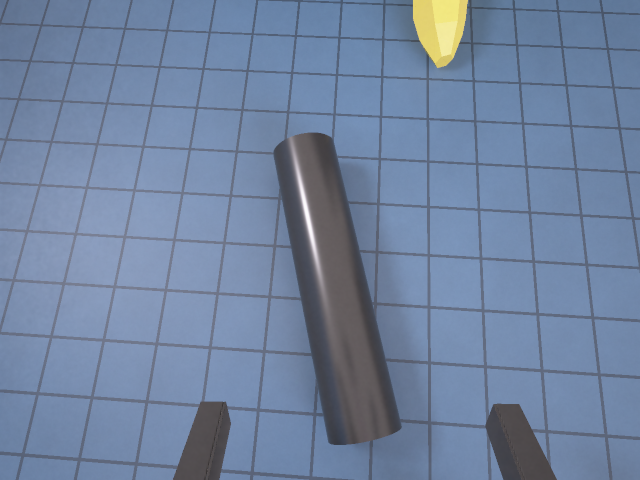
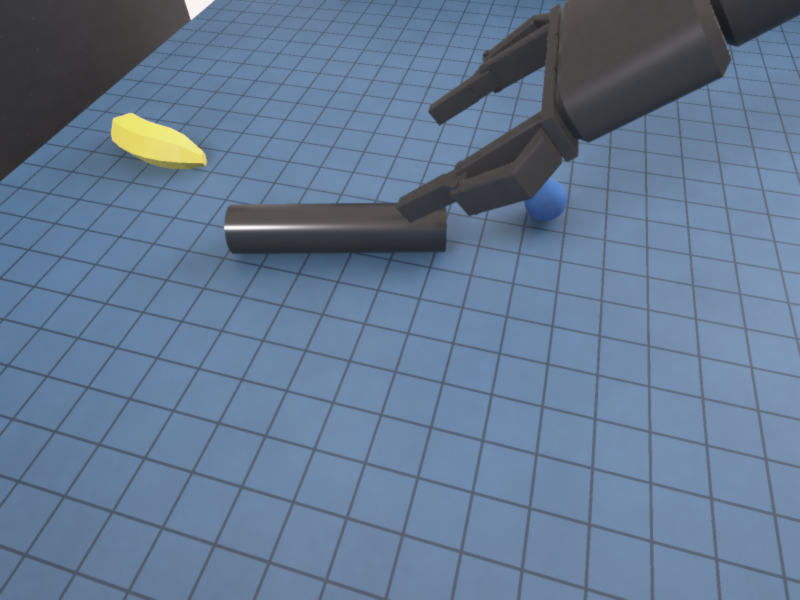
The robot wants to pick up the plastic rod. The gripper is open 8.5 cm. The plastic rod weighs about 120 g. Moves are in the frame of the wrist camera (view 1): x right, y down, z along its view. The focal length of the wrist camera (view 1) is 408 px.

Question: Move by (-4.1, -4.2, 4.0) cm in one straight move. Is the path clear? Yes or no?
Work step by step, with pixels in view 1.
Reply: Path of the gripper's tip: (358, 413) to (251, 275)
Height above the table: 7.7 cm to 5.1 cm
Nothing is in the way.
Answer: Yes

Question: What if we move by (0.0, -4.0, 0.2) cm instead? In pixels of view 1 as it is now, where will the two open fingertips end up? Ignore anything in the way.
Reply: (230, 290) and (485, 290)

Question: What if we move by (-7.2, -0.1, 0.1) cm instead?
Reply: (11, 407) and (267, 409)

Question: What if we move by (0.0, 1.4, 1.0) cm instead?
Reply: (234, 441) and (477, 443)

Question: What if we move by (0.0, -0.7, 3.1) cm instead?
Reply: (245, 364) and (457, 365)

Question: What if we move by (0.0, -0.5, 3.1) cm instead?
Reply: (246, 368) and (457, 370)

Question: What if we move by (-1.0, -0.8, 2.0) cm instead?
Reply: (214, 368) and (439, 369)

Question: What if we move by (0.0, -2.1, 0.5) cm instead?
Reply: (232, 344) and (482, 346)
